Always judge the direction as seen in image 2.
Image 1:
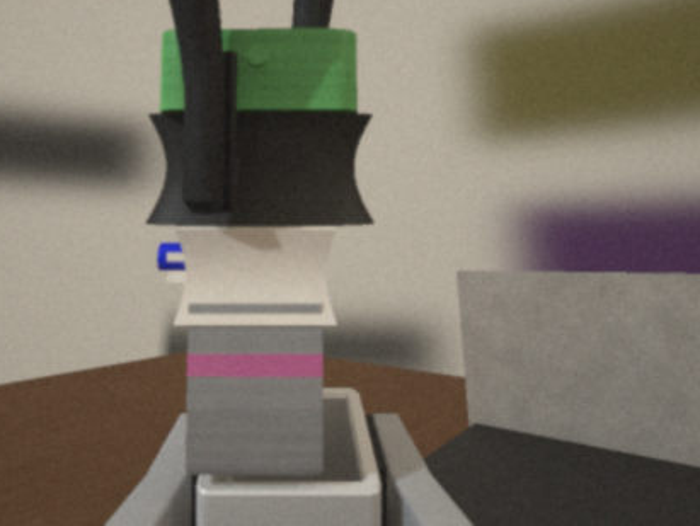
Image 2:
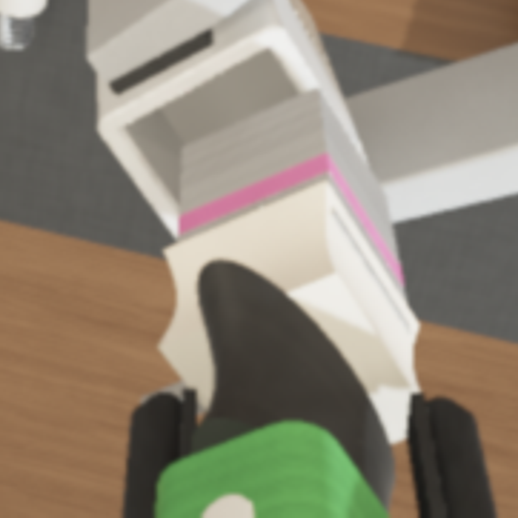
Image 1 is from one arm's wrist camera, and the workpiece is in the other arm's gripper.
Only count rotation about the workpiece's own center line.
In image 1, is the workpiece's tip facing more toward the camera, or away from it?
Away

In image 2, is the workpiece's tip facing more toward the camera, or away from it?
Away

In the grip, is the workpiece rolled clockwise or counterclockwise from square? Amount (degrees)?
Counterclockwise, 30 degrees
